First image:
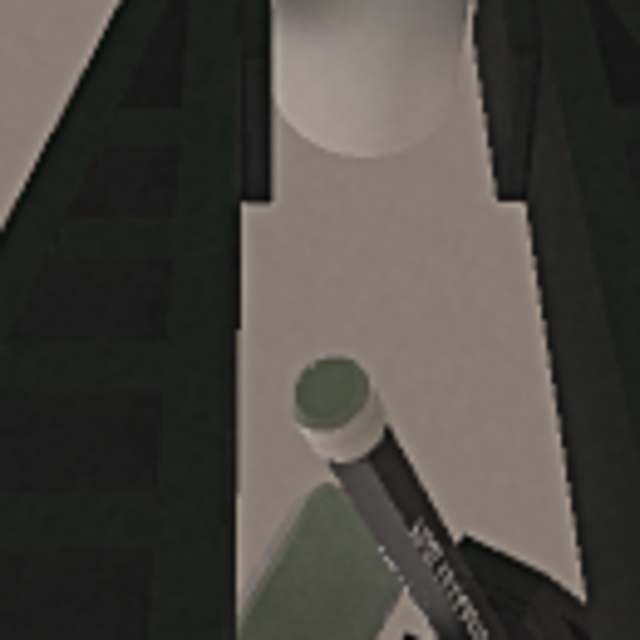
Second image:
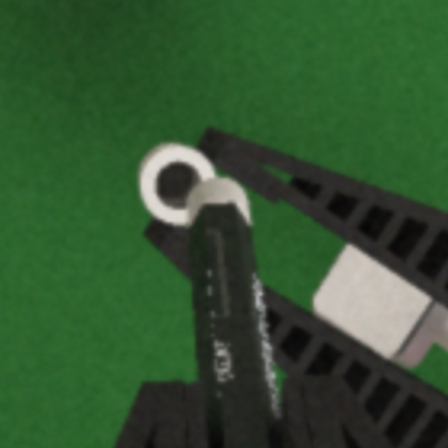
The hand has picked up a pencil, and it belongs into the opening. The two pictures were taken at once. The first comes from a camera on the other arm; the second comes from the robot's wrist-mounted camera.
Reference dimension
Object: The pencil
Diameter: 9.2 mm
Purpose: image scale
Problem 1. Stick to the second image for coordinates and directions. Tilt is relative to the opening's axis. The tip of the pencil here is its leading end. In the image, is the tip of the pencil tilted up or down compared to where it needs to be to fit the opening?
up
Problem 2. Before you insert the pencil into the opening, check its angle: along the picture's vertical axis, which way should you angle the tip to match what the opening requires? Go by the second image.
Down
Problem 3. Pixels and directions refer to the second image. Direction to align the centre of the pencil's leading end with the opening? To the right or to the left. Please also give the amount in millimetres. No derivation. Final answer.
Left, 3 mm
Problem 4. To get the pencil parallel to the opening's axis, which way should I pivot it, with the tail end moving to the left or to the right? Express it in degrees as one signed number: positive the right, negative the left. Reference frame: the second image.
1
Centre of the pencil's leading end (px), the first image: (326, 388)
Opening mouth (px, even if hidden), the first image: (363, 75)
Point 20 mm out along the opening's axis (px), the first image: (356, 190)
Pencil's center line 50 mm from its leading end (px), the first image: (448, 595)
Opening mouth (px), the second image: (178, 185)
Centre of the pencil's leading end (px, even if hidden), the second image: (216, 202)
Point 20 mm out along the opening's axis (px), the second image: (183, 191)
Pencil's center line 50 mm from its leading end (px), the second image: (237, 387)
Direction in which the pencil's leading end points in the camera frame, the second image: [-0.05, -0.61, 0.79]
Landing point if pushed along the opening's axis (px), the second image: (194, 183)
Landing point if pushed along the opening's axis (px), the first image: (339, 100)
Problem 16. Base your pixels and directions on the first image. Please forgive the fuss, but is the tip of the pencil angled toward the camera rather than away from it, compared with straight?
No
